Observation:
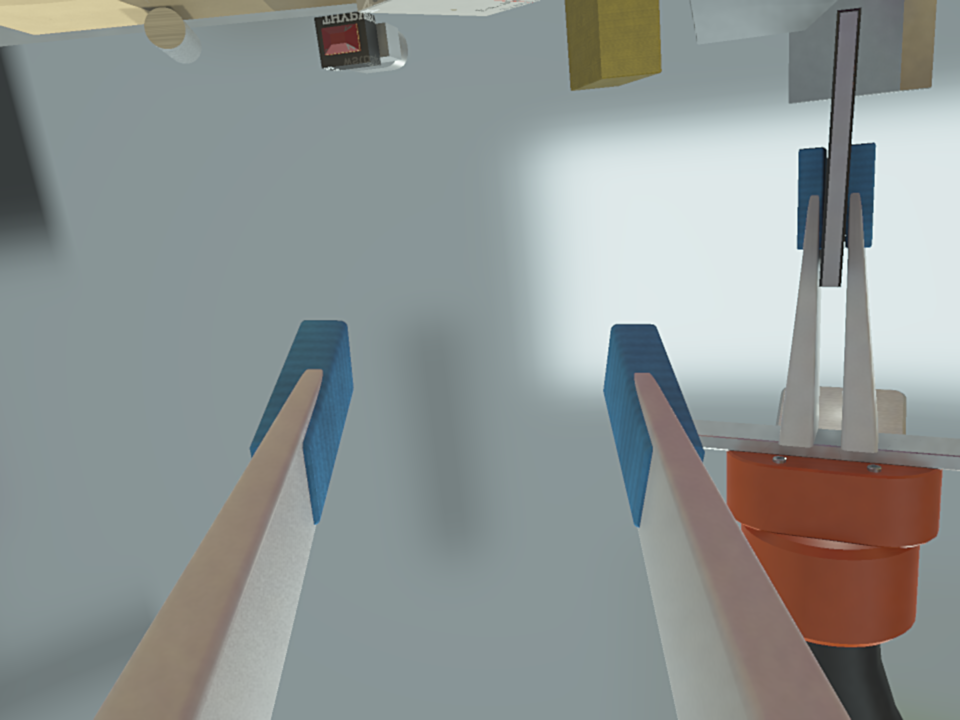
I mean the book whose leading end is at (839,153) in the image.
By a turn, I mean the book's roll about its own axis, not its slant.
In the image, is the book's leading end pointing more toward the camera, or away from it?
Toward
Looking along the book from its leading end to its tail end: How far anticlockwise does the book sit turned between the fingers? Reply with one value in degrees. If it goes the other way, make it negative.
-2
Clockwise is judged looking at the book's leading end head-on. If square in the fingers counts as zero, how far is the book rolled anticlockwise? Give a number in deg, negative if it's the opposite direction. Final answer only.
-2
